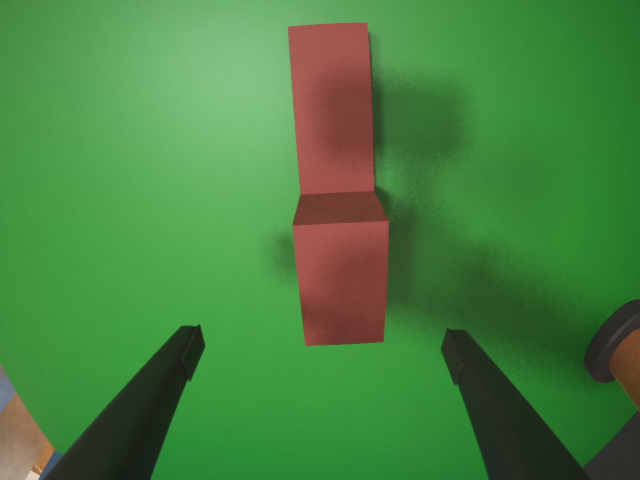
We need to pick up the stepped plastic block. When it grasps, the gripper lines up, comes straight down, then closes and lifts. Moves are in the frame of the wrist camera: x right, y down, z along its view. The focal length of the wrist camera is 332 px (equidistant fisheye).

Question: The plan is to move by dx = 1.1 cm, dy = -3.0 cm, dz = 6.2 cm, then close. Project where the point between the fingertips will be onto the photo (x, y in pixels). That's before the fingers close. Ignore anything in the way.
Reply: [345, 238]

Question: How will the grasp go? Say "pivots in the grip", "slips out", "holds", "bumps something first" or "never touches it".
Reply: holds

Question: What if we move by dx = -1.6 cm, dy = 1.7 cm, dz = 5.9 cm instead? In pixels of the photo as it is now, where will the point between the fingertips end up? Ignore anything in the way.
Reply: [289, 339]
